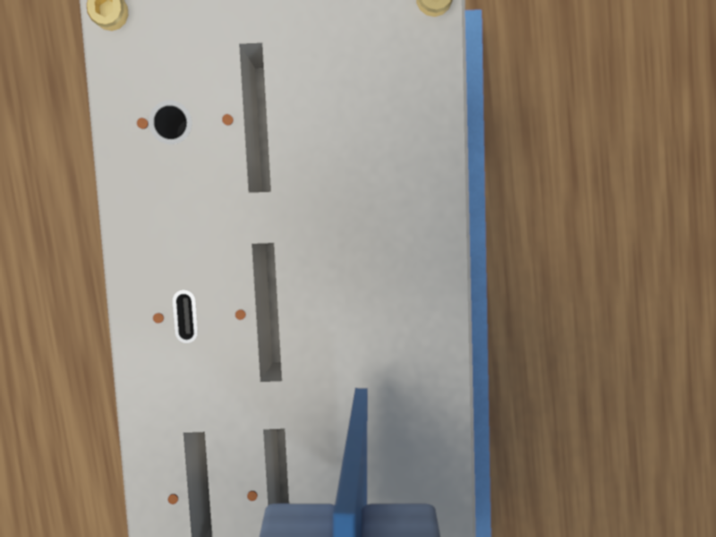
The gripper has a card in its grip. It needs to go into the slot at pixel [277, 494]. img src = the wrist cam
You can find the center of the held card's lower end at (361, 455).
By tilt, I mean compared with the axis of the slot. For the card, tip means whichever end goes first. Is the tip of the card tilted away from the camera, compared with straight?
No

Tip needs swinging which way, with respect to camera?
Away from the camera.

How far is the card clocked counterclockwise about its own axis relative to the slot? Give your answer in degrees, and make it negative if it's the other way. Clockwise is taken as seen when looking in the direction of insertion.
-2.4

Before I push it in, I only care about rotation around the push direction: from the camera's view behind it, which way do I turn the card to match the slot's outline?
Counterclockwise

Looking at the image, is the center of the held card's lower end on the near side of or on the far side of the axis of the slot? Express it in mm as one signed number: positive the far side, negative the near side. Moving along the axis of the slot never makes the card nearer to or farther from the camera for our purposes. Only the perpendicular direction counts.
-15.1

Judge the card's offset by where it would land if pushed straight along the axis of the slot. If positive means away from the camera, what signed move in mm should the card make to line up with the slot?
+15.1 mm

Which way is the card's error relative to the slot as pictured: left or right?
Right

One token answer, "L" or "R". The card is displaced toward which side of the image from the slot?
R

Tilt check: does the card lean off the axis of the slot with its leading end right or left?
Right
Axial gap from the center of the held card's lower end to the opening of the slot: 9.5 mm
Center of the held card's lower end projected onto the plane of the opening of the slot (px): (361, 430)
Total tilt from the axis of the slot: 4.4°
